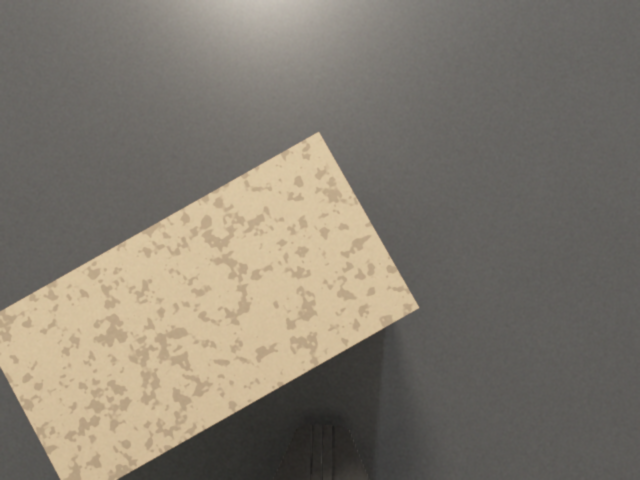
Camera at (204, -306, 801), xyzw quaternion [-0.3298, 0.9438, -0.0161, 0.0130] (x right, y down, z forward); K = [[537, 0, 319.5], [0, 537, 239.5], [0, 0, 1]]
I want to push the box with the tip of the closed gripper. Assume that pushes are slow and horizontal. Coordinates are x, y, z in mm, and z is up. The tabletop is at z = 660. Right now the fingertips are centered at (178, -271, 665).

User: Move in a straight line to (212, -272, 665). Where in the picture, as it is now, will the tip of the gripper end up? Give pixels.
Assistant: (218, 343)

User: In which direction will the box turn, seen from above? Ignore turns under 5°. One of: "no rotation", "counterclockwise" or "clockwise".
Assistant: clockwise

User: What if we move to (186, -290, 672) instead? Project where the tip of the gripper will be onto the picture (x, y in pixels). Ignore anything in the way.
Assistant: (344, 359)
